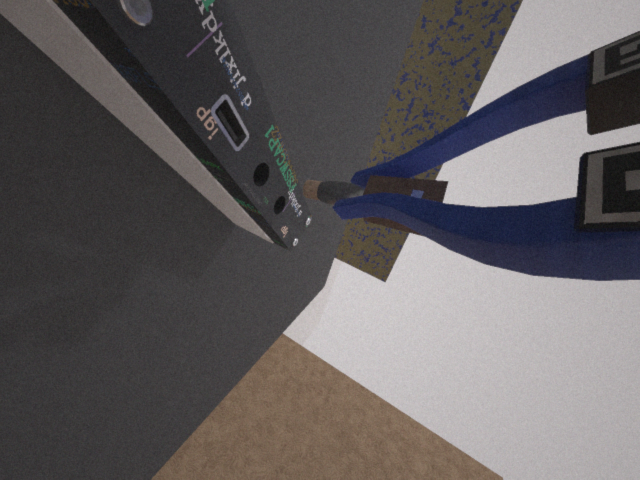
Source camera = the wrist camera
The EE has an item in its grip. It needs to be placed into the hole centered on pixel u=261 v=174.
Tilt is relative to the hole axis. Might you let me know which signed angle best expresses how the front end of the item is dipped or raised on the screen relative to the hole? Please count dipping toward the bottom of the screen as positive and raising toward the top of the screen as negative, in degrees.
+10.1°
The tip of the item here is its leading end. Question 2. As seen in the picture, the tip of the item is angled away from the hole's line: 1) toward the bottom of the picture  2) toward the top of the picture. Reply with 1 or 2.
1
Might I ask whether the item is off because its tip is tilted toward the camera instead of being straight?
No
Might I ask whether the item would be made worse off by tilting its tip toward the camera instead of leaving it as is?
No
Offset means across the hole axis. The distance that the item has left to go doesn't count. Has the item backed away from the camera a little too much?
Yes
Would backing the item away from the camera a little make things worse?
Yes
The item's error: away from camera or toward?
Away from the camera.
